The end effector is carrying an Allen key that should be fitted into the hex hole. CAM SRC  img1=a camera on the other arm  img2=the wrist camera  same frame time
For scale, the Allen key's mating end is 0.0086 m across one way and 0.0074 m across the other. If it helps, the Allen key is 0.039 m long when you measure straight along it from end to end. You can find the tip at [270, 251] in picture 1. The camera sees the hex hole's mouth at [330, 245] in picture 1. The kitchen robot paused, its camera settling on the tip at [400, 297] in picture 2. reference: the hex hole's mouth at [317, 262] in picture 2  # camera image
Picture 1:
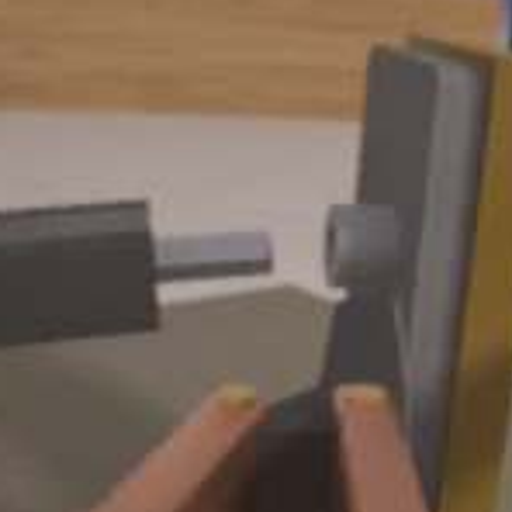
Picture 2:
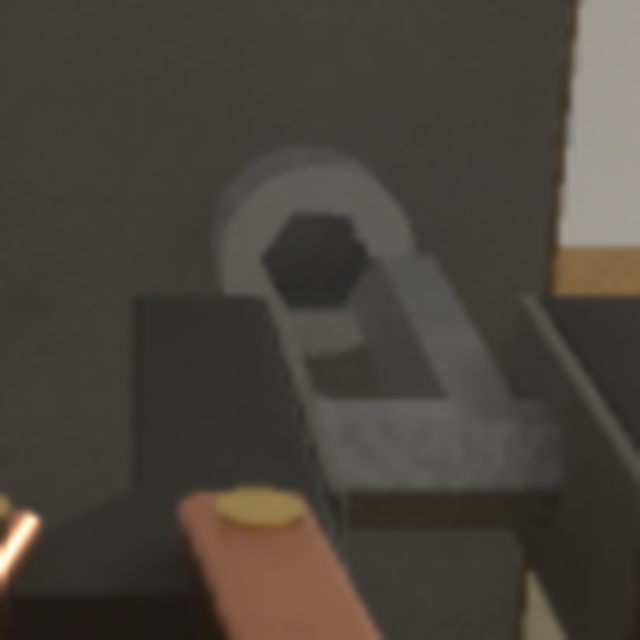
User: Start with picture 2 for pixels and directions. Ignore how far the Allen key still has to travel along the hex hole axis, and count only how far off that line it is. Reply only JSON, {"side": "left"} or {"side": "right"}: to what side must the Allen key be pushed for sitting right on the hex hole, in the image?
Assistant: {"side": "left"}

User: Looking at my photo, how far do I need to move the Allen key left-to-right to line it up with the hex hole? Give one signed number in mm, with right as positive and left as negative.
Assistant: -5.1 mm

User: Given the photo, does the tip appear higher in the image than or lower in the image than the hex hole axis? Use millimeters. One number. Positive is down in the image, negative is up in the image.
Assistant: 0.4

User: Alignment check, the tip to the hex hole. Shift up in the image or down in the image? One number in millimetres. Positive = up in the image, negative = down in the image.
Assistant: 0.4

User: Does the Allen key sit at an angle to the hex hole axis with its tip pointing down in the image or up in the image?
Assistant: Up
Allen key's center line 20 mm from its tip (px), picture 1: [161, 260]
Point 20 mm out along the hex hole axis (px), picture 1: [225, 241]
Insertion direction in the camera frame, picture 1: [0.98, 0.02, 0.20]
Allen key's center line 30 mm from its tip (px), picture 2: [470, 438]
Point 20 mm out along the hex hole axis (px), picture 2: [346, 313]
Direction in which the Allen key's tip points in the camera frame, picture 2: [0.00, -0.38, 0.93]
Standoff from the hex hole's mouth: 12.1 mm
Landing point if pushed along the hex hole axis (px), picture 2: [379, 267]
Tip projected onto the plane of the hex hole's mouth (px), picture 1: [335, 254]
